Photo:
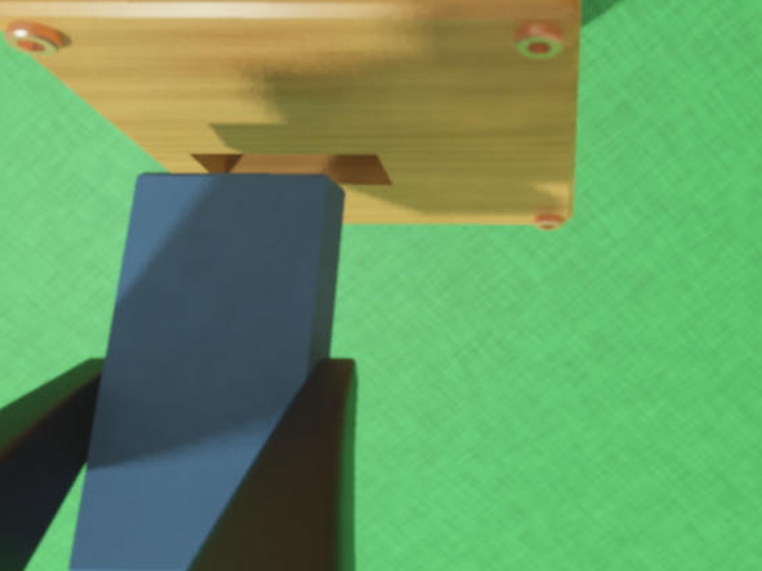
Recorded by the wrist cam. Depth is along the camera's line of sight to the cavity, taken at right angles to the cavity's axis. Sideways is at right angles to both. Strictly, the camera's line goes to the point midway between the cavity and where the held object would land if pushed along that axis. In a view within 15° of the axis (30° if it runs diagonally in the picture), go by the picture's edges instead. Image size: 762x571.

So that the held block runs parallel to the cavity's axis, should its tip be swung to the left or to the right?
Right
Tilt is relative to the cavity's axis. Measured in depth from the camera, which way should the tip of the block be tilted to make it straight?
Away from the camera
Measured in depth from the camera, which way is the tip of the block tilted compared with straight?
Toward the camera
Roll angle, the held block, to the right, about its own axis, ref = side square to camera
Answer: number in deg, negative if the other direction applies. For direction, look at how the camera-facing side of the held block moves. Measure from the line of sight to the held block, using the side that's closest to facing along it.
-22
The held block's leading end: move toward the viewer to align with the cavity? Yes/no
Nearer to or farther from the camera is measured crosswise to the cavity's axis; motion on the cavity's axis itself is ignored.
No
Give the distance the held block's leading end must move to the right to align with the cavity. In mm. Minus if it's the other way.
7.6
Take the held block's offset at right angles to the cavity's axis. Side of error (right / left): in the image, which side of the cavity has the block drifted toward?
Left
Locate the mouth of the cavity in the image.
(295, 169)
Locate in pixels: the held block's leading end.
(246, 179)
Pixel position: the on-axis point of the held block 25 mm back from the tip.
(224, 346)
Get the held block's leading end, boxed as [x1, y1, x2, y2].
[144, 172, 340, 186]
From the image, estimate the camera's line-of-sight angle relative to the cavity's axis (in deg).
70
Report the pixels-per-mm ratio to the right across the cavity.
5.6
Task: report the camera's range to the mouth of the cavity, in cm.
16.2 cm
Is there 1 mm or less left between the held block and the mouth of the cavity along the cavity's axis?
No
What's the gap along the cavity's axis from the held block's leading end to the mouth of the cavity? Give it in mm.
10.1 mm
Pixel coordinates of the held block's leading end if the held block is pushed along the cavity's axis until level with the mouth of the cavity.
(256, 120)
